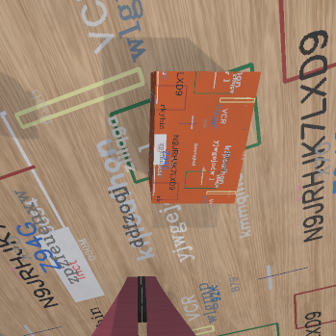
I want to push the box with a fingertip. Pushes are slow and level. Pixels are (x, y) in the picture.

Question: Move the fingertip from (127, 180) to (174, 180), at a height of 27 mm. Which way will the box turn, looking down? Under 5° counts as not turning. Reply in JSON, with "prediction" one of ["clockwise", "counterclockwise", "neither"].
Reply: {"prediction": "counterclockwise"}
